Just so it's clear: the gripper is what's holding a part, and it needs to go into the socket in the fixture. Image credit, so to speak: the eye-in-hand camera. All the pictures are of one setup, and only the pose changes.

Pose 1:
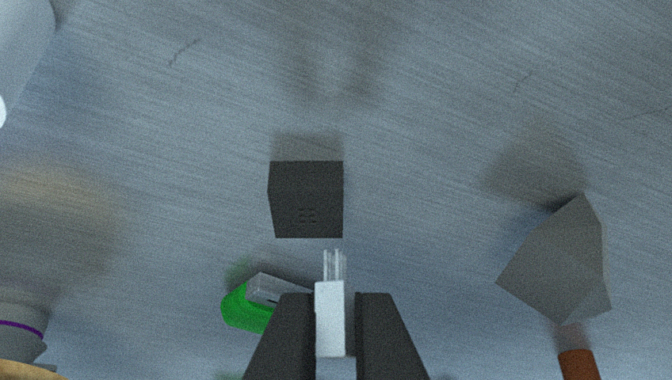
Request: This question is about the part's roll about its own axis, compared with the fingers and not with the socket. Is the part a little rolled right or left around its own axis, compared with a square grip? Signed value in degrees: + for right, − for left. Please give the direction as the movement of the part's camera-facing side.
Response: -18
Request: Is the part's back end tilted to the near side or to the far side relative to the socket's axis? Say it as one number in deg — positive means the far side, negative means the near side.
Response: 16
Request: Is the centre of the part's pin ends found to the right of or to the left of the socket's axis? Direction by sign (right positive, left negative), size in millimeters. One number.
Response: 6.5

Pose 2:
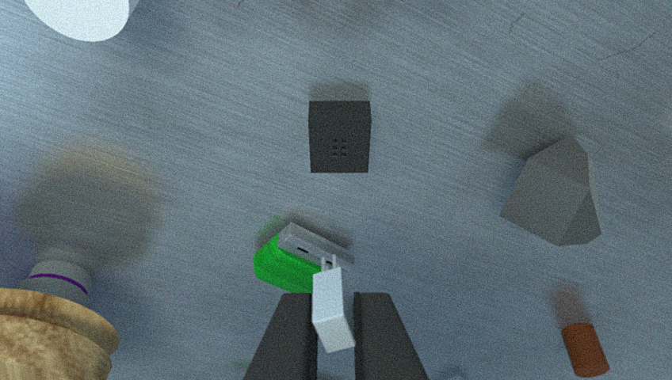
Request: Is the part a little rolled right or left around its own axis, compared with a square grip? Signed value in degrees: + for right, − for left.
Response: -18
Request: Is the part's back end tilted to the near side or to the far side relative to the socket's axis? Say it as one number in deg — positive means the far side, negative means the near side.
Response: -18
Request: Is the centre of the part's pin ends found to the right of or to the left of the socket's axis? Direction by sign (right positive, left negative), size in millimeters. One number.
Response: -1.9

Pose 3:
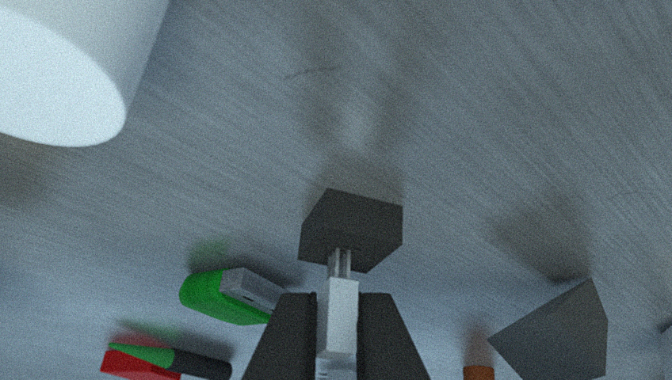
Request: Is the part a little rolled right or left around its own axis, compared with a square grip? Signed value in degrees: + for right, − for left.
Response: 18
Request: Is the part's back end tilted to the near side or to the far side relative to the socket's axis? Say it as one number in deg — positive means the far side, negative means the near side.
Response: 1
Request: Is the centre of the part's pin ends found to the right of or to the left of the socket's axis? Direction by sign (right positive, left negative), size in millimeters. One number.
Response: -1.6

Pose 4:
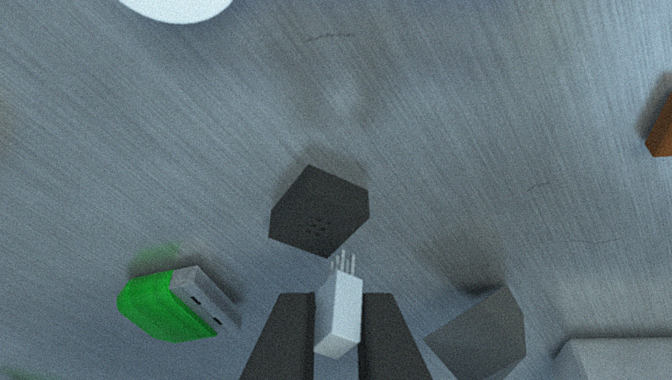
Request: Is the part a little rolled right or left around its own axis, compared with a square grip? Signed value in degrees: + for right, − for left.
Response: 29
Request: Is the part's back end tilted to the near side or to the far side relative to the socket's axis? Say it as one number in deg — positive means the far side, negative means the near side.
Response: -3
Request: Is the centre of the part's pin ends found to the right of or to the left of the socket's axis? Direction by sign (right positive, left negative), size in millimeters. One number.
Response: 5.8

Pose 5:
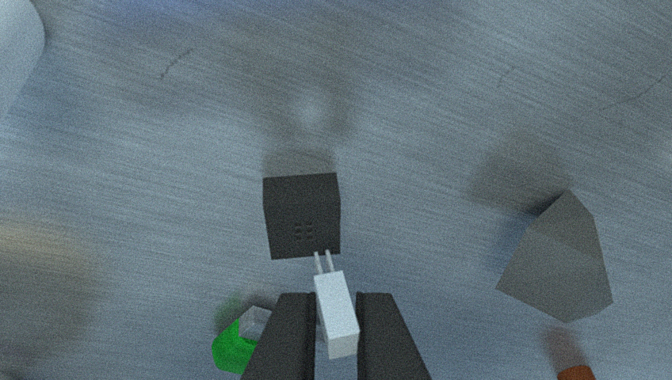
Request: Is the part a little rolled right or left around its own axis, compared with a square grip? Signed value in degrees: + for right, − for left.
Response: 0
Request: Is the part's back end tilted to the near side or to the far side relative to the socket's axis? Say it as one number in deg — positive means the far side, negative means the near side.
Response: -1
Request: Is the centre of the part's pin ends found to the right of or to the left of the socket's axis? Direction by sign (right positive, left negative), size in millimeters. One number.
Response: 3.4

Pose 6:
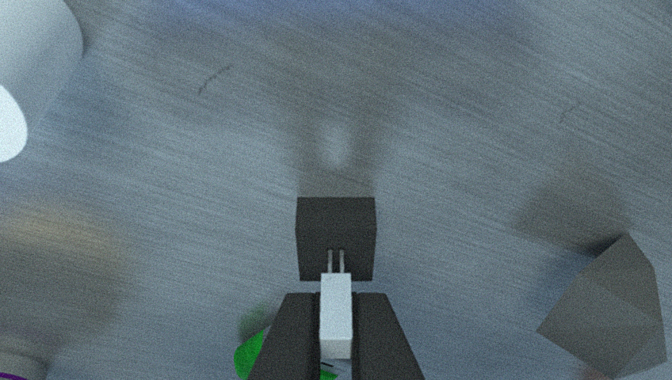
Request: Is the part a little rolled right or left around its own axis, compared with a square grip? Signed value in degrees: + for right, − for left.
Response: 0
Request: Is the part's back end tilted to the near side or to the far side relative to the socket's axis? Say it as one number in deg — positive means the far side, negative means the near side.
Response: 0
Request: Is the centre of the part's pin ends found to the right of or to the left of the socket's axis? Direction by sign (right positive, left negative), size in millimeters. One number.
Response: 0.0

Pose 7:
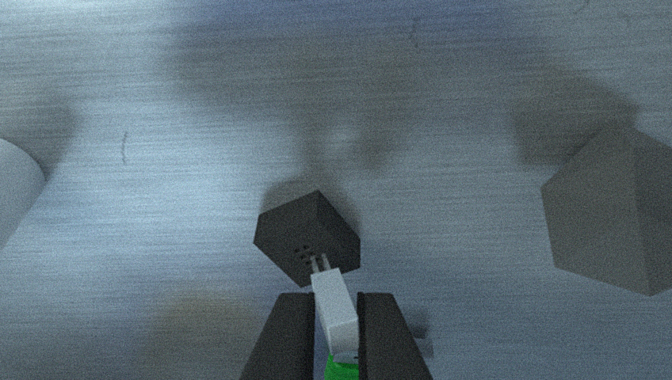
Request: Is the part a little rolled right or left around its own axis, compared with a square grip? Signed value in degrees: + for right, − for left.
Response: -5
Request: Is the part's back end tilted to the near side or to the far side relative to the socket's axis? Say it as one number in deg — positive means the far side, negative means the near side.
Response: -11
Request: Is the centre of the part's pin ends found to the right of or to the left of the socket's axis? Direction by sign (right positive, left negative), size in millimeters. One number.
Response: 2.7
